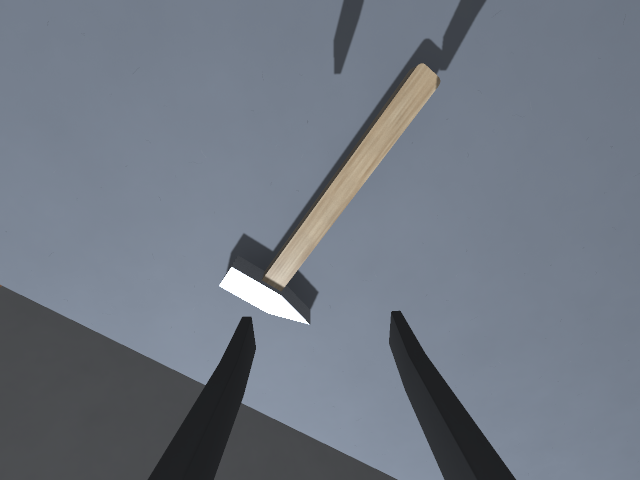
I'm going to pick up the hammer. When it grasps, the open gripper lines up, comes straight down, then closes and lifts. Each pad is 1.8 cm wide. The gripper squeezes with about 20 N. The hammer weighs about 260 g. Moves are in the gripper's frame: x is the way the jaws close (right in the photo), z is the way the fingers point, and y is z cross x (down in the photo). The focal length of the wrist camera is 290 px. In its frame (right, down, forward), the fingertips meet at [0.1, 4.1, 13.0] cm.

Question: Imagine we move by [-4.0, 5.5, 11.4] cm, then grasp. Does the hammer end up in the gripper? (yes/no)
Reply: yes
